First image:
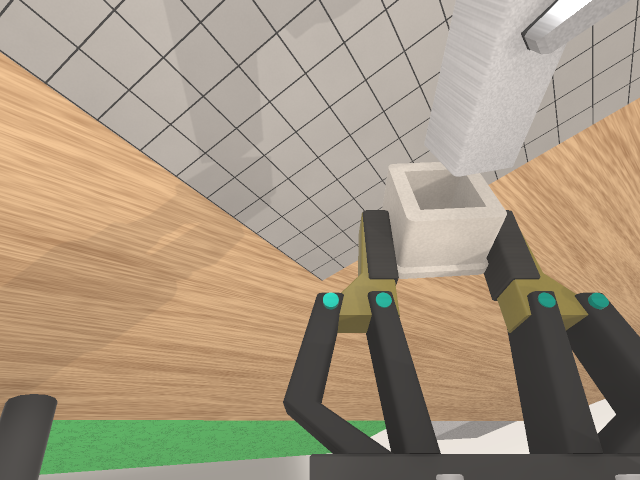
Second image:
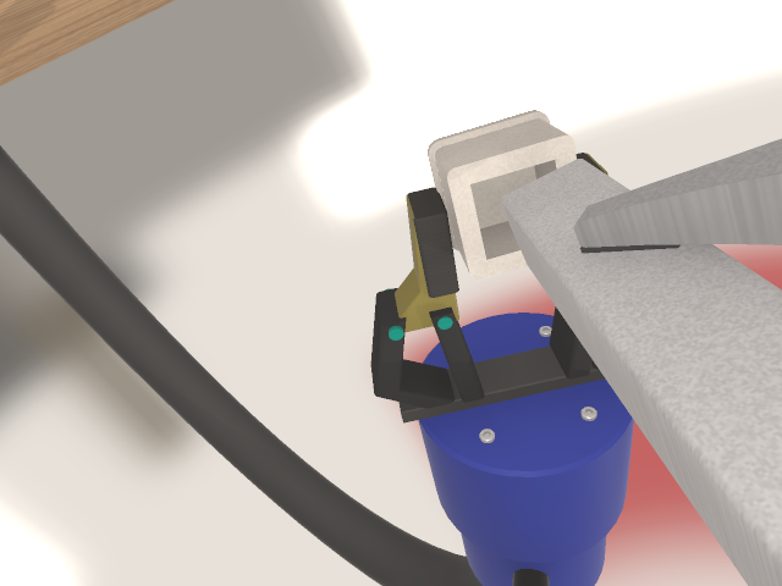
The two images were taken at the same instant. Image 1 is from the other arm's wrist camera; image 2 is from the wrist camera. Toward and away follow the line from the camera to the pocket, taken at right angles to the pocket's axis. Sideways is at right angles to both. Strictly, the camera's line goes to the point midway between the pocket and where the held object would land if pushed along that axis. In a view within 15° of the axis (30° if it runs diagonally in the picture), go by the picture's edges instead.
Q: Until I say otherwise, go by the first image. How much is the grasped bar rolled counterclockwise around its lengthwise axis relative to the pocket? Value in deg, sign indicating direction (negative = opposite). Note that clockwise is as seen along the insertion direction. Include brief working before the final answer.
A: Across its tip, its midline runs from (437,159) to (494,149)
Matched to the pocket, that would run from (435,155) to (498,152)
So it's rolled about 11° counterclockwise
Answer: 11
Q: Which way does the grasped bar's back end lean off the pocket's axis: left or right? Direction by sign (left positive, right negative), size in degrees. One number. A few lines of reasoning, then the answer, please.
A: Tip at (466,154)
30 mm back along its center line: (500,50)
If it were straight, that would be at (500,50)
The difference has a component of 0.0 px left
At about 4.26 px/mm, that's 0.0 / 4.26 = 0.0 mm
Its back end leans asin(0.0 / 30) = 0° that way
Answer: 0
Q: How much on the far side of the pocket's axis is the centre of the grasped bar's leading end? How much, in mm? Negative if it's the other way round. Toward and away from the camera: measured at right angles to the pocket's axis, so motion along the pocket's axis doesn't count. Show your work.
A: The first image: tip at (466,154), pocket at (443,188)
The second image: tip at (555,215), pocket at (519,211)
Let g be the gap along the axis, d the offset away from the first image's camera, and s the offset to the right in the first image
s ≈ 3.9 mm
In the first image it looks 11.6 mm out along the axis: 0.82 g + 0.57 d - 0.01 s = 11.6
In the second image it looks 5.8 mm out along the axis: 0.43 g - 0.53 d + 0.73 s = 5.8
Solving: g = 11.6 mm, d = 3.8 mm
Answer: 3.8
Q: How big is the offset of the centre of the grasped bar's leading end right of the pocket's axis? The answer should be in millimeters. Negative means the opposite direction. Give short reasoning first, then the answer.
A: Tip at (466,154), pocket at (443,188)
Gap along the axis ≈ 11.5 mm
Pushed straight in, it lands at (457,184)
Its miss has a component of 12.4 px right
Scale that way ≈ 3.17 px/mm
Offset = 12.4 / 3.17 = 3.9 mm
Answer: 3.9
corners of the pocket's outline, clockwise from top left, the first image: (404,171), (462,168), (486,206), (420,209)
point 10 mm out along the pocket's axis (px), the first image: (450,161)
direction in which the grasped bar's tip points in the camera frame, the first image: [0.01, 0.72, 0.70]
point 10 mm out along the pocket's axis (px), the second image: (531,226)
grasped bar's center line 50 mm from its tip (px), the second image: (668,331)
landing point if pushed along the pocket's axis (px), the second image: (539,199)
